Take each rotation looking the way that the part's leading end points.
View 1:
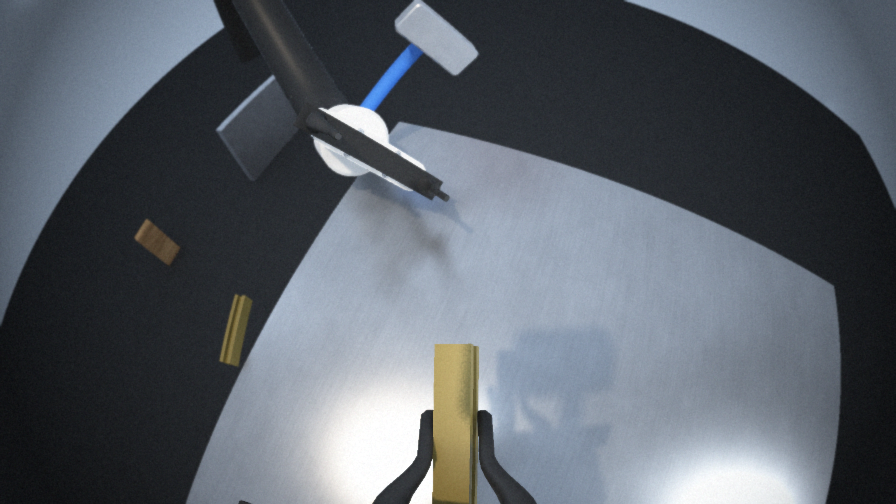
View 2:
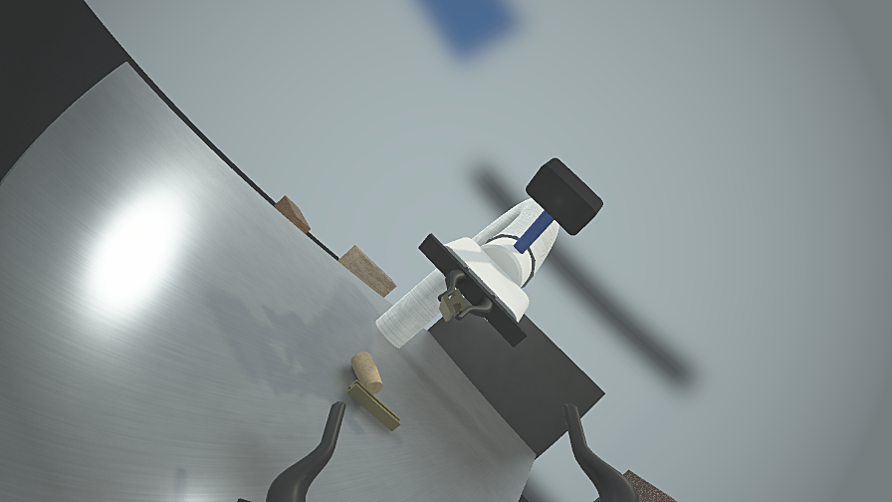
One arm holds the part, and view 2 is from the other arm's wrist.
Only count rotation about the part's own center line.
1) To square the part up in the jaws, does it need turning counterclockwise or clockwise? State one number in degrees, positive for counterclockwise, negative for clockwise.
-16
